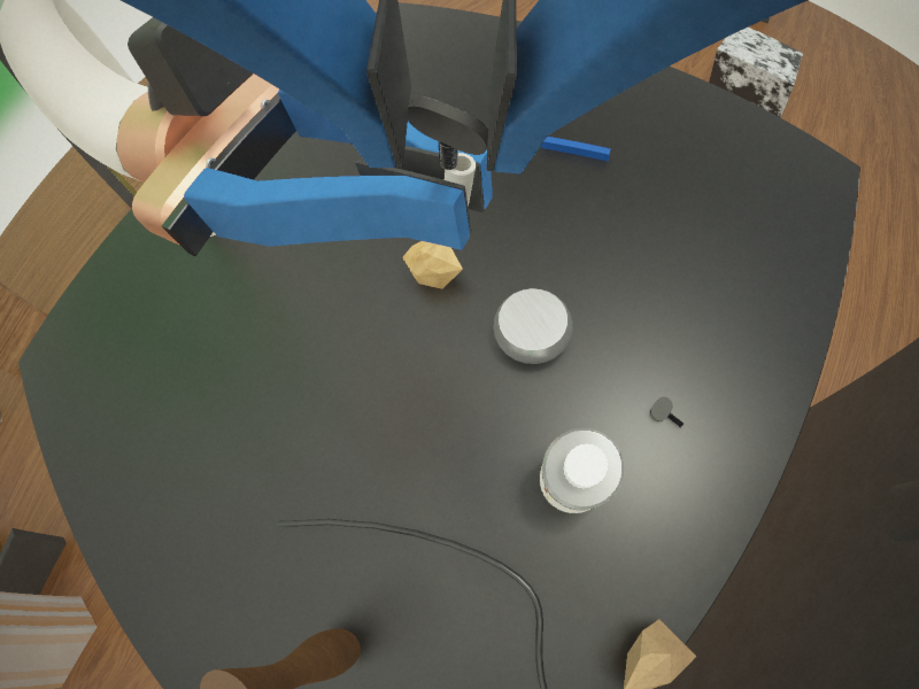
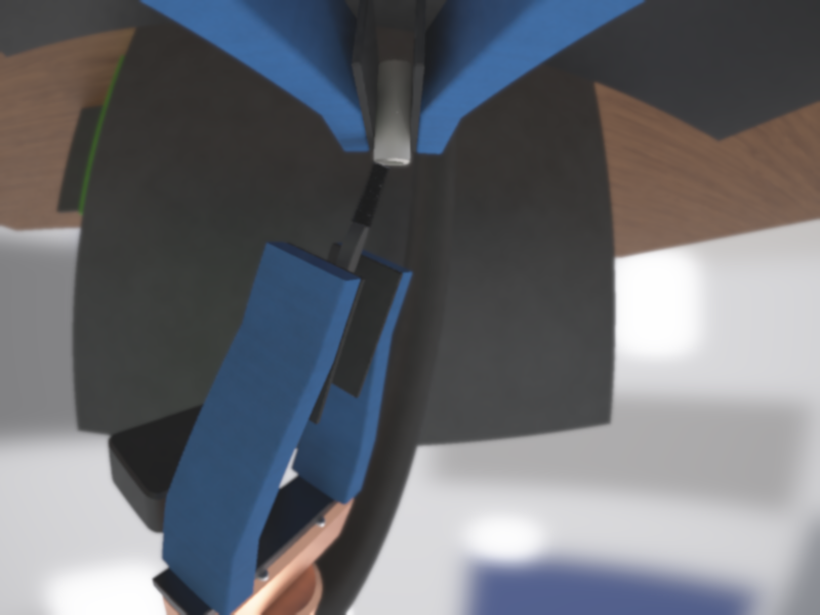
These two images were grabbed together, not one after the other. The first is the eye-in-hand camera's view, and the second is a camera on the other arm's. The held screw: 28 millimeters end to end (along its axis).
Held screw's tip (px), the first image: [448, 162]
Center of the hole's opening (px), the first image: [460, 163]
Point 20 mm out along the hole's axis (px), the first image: [468, 109]
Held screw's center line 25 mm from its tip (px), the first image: [447, 118]
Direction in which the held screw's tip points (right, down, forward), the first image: [-0.02, -0.01, 1.00]
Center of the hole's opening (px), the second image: [391, 162]
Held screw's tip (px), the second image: [381, 164]
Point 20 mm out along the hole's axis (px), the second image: [388, 248]
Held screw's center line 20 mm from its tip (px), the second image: [353, 247]
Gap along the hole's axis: 1 mm
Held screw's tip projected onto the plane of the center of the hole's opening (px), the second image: [382, 160]
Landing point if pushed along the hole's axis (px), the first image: [448, 164]

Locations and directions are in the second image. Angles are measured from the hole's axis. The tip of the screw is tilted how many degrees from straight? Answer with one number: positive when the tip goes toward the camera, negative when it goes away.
+5°

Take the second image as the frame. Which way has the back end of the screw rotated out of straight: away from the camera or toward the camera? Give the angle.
Away from the camera, 5°

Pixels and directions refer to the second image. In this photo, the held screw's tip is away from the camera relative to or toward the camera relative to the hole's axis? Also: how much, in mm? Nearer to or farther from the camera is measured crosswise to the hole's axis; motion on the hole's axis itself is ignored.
Toward, 3 mm

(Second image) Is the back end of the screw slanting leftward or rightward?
It slants leftward.

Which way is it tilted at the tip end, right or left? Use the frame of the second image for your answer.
right
